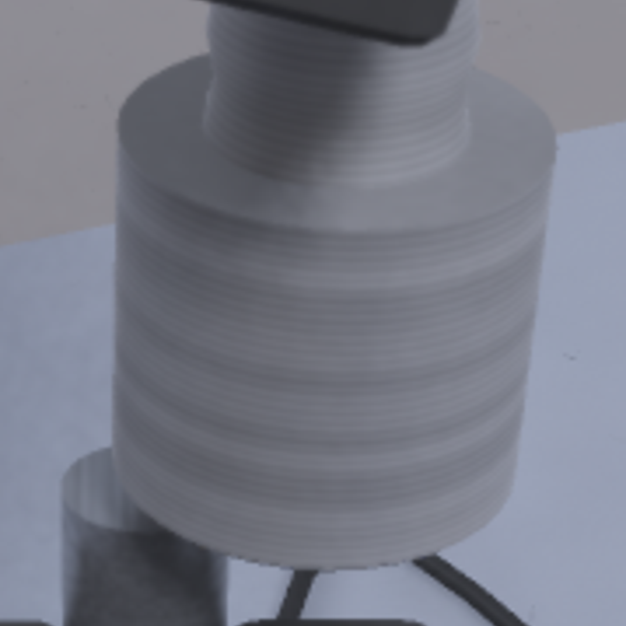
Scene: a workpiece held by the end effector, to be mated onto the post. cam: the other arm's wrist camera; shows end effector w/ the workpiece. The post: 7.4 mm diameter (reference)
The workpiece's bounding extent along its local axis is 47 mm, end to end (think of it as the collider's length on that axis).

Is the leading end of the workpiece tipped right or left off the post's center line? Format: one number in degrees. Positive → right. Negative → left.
-1

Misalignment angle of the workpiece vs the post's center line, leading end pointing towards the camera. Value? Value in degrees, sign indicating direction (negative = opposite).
-1

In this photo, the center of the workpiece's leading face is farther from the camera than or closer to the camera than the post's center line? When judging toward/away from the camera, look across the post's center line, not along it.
Closer
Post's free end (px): (146, 486)
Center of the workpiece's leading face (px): (312, 459)
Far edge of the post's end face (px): (149, 442)
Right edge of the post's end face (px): (231, 488)
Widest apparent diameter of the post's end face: 170 px
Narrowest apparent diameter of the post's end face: 90 px
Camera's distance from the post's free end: 11.0 cm
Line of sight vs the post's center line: 58°
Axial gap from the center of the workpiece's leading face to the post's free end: 2.2 mm
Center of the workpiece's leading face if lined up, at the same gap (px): (146, 443)
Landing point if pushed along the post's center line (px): (310, 503)
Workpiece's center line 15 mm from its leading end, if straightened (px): (329, 131)
